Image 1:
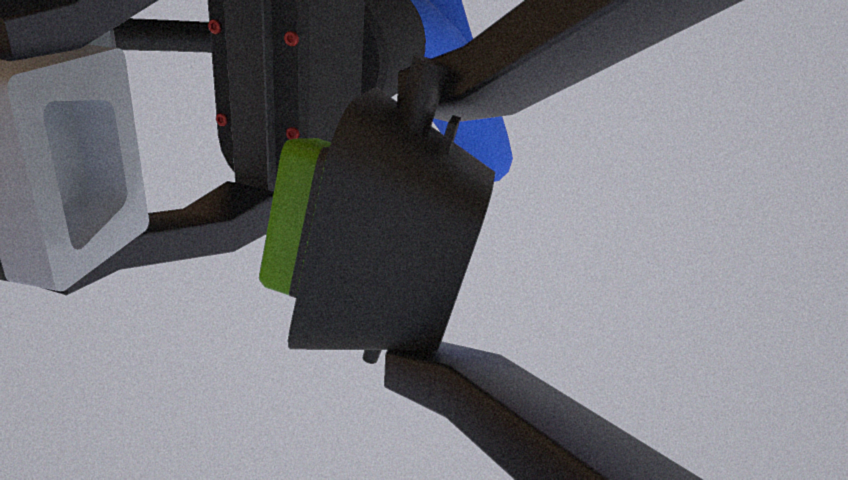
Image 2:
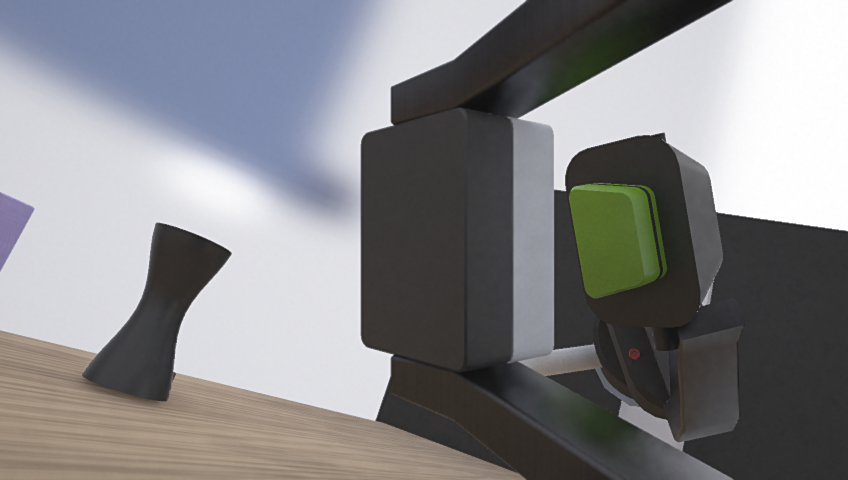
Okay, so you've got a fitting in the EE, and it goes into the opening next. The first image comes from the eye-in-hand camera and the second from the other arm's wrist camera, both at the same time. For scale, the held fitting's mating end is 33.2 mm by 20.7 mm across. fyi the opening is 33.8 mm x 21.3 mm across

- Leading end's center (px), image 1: (287, 202)
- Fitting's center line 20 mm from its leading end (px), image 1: (376, 231)
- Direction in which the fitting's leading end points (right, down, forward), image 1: [-0.95, -0.31, 0.03]
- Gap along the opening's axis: 47.2 mm
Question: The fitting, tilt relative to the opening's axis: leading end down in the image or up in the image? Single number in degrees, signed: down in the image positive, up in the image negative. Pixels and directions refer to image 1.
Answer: -9
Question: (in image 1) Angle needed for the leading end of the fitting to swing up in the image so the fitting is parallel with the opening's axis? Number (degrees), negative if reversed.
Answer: -9
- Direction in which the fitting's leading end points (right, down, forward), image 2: [-0.77, 0.17, -0.62]
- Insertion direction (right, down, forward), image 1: [-0.98, -0.16, 0.10]
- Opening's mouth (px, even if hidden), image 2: (492, 239)
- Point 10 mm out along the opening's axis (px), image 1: (132, 173)
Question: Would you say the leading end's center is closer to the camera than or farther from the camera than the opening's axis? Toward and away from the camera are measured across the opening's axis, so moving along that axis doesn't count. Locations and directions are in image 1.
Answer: Closer
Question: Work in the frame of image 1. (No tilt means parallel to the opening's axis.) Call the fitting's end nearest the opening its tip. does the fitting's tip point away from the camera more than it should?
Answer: no
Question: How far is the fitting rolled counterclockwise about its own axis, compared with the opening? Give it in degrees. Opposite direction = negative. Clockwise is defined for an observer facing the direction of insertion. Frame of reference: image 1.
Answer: -5
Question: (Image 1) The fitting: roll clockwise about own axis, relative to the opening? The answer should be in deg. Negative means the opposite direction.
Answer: 5
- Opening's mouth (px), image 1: (91, 167)
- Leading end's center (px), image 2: (606, 241)
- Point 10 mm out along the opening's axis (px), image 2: (522, 239)
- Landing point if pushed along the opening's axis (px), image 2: (484, 241)
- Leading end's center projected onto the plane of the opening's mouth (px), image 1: (84, 169)
